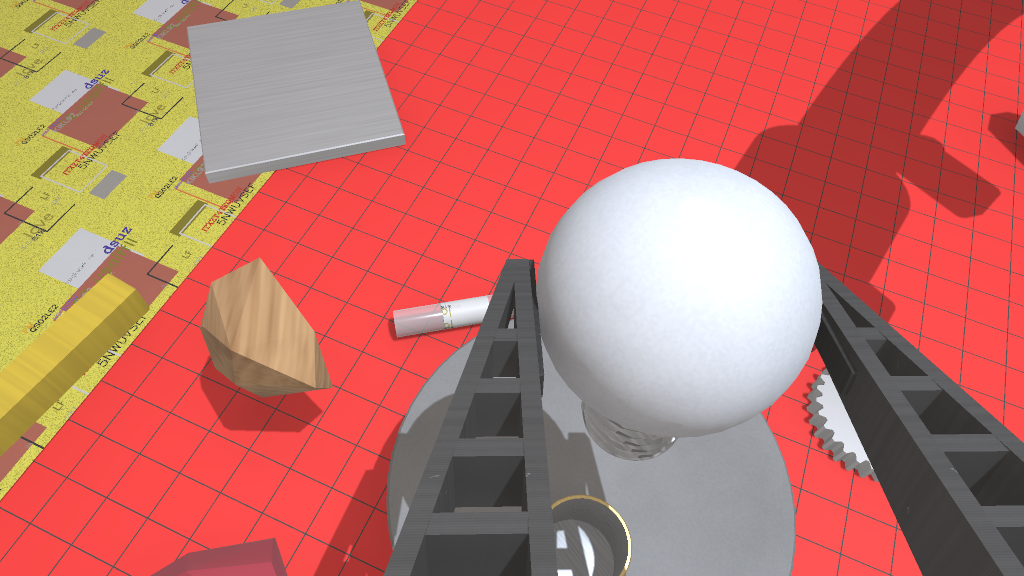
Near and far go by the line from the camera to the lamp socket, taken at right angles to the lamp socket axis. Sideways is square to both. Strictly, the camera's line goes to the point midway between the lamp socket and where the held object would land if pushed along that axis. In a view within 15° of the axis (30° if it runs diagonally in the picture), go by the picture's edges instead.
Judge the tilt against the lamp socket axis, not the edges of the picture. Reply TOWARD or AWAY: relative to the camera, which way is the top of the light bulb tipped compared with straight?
TOWARD

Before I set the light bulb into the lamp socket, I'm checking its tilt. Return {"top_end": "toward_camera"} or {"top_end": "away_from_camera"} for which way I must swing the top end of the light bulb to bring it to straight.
{"top_end": "away_from_camera"}

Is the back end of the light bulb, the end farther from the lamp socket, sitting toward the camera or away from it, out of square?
Toward the camera

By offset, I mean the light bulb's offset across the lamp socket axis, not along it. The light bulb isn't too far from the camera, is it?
Yes, it is.

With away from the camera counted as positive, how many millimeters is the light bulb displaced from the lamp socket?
19 mm

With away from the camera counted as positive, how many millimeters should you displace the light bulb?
-19 mm

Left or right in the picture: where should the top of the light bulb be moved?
Right

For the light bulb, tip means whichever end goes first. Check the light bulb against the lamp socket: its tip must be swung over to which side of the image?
Left

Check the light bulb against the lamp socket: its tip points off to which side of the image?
Right
